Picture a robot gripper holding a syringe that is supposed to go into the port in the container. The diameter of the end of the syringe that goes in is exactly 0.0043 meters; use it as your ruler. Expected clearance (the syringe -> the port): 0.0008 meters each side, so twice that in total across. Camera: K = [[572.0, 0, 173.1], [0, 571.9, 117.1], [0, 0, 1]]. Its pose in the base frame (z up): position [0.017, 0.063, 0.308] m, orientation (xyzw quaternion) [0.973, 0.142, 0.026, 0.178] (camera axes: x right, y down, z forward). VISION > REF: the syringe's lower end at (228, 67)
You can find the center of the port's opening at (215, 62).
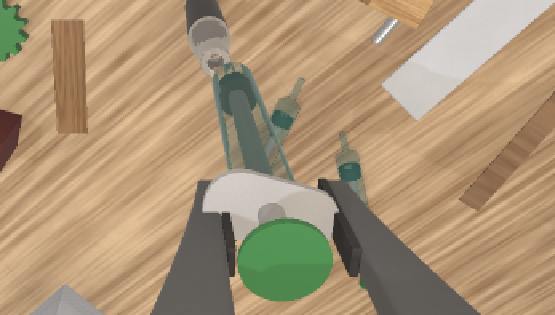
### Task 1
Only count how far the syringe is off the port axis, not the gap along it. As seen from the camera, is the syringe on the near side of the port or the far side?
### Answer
far
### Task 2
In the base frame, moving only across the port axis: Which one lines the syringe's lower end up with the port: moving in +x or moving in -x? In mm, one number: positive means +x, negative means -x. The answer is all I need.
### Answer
-4
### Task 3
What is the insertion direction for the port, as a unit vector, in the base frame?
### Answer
[0.00, 0.00, -1.00]
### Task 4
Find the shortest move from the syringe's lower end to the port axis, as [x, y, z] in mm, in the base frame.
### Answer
[-3.8, -1.1, 0.0]
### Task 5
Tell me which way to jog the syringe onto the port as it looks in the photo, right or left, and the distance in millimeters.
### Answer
Left, 4 millimeters
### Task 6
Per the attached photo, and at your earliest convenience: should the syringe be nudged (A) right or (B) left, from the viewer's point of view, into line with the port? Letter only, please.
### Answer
B
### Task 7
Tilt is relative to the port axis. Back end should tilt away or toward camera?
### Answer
toward
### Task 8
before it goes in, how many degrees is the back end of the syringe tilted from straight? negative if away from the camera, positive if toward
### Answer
-2°
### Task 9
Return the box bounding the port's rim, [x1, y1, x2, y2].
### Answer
[207, 54, 224, 70]
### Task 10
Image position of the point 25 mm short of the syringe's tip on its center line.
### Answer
(236, 93)
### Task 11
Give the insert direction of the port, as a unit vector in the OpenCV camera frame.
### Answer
[0.00, -0.35, 0.94]
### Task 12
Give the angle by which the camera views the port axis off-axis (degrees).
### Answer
16
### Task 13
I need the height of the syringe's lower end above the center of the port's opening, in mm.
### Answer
6
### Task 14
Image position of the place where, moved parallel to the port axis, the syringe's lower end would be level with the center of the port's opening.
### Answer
(227, 62)
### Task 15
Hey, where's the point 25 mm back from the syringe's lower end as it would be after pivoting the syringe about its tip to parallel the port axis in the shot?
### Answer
(236, 90)
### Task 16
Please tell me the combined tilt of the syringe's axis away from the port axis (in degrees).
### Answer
2
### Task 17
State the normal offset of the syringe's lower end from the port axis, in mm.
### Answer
4
